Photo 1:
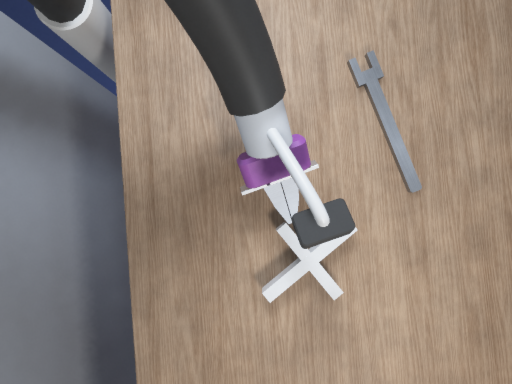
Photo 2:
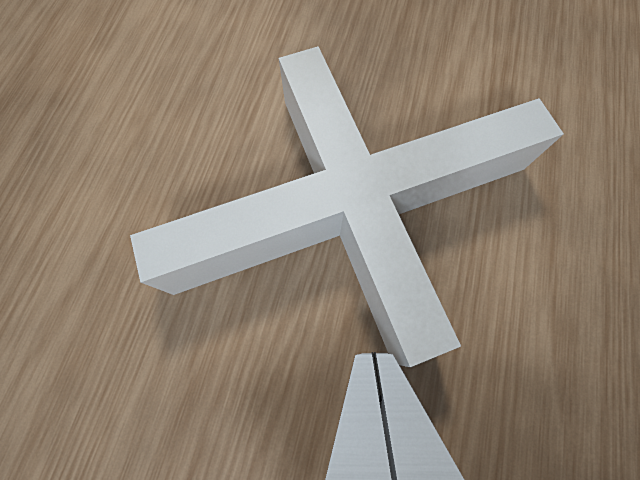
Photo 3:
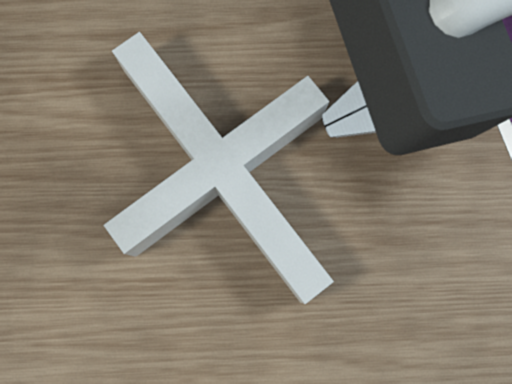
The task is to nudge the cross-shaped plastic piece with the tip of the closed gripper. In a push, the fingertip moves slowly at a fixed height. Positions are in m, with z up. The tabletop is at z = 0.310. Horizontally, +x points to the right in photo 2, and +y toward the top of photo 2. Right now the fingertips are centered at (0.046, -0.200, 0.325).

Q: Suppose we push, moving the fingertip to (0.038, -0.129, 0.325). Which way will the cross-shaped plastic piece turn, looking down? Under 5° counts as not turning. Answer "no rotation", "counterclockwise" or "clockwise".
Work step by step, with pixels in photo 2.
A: The push goes from (372, 359) to (345, 178).
In photo 2, it goes mostly up.
The center of mass is at (353, 198).
The push's line passes through the center of mass.
Pushing up, through the center of mass, slides it with almost no turn.
Answer: no rotation

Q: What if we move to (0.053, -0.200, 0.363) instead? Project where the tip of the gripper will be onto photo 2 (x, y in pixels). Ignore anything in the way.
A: (423, 365)
